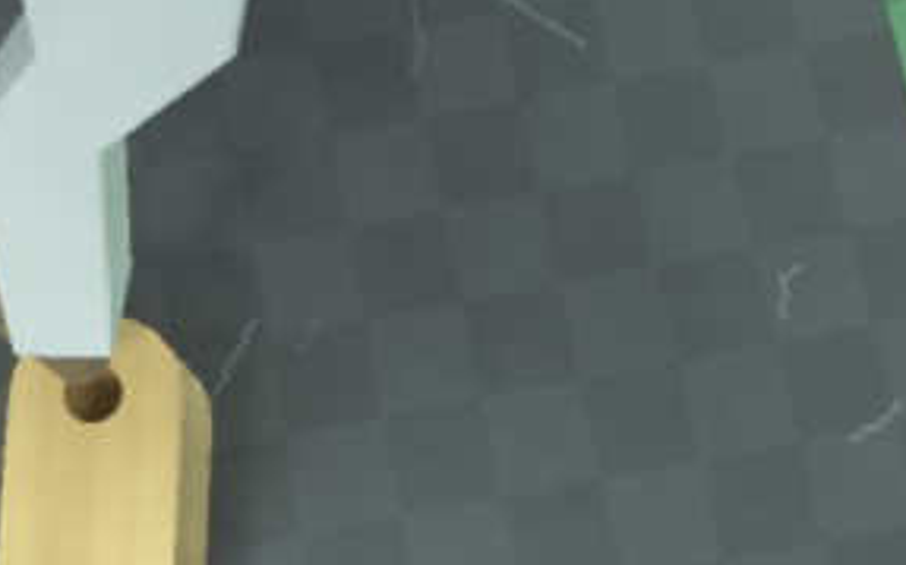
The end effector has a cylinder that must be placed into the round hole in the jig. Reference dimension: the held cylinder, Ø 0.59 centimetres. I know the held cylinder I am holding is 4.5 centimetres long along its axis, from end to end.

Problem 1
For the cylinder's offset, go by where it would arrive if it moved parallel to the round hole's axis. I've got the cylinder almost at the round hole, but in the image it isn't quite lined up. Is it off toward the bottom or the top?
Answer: top

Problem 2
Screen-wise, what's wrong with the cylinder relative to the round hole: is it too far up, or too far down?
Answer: It's too far up on the screen.

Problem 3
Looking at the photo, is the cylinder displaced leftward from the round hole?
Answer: No

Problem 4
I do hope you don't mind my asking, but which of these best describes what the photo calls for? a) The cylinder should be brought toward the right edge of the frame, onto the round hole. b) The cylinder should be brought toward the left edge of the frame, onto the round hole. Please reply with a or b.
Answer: b

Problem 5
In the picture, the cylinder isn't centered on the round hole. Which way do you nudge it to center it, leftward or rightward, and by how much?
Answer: Leftward, 0.6 mm
